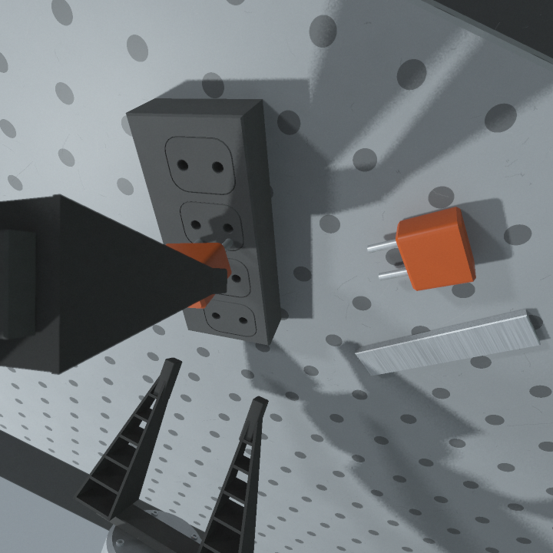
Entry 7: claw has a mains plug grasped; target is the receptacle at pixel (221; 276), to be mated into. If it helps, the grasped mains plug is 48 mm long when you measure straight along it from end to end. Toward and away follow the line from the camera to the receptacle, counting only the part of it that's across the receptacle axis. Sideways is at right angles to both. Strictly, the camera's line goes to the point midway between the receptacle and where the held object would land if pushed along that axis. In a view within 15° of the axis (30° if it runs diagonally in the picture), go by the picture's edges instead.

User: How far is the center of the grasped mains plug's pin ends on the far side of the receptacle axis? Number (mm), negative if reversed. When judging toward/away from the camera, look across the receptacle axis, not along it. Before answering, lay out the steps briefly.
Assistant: Tip at (214, 241), receptacle at (221, 276)
Gap along the axis ≈ 1.6 mm
Pushed straight in, it lands at (216, 240)
Its miss has a component of 26.6 px toward the camera
Scale that way ≈ 1.26 px/mm
Offset = 26.6 / 1.26 = 21.1 mm
Answer: -21.1
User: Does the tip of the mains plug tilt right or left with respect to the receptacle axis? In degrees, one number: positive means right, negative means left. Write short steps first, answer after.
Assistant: Tip at (214, 241)
10 mm back along its center line: (206, 250)
If it were straight, that would be at (206, 251)
The difference has a component of 1.2 px left
At about 1.92 px/mm, that's 1.2 / 1.92 = 0.6 mm
Its rear end leans asin(0.6 / 10) = 3° that way, so its tip points right
Answer: 3
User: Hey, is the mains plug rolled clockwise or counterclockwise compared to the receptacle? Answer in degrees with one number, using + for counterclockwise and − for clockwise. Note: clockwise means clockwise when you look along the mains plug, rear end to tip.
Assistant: 9
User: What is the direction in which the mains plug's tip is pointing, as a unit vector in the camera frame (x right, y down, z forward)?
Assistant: [0.34, -0.55, 0.77]
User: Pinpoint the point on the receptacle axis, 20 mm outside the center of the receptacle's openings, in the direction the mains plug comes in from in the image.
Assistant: (206, 298)
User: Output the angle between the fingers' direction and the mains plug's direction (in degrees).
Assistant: 34°
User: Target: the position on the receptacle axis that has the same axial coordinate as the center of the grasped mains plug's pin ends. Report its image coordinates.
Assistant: (220, 278)
